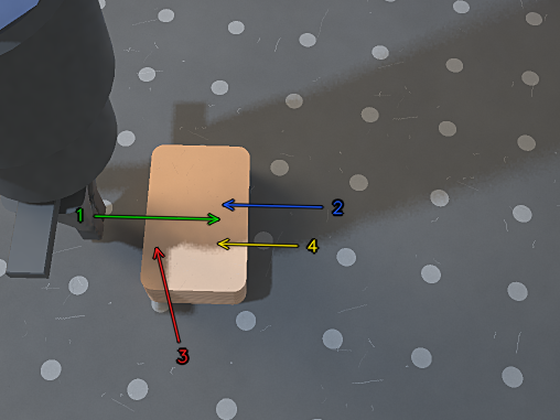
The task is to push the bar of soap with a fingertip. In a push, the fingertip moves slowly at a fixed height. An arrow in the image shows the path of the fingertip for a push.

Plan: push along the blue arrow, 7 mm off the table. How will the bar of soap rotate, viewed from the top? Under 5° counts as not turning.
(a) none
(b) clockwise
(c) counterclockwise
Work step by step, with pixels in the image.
The push goes from [321, 207] to [224, 204].
In the image, it goes mostly left.
The center of mass is at [198, 223]. Projected to the push's height, it's at [199, 227].
The push's line passes above the center of mass.
Pushing left, above the center of mass, turns it counterclockwise.
Answer: c
